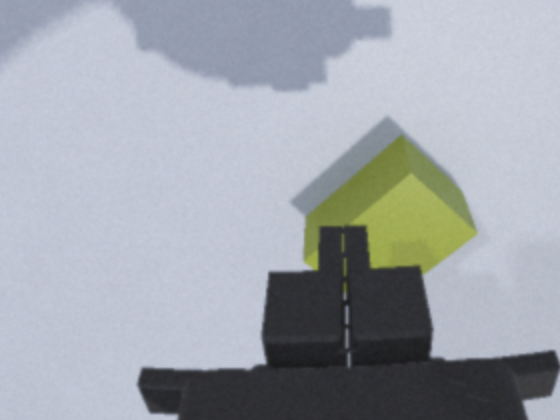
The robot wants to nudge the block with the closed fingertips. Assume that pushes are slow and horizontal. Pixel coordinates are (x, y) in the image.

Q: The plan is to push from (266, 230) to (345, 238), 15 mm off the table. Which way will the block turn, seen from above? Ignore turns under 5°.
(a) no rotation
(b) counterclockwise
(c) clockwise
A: b

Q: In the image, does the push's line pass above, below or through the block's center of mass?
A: Below it

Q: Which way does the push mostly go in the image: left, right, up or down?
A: right
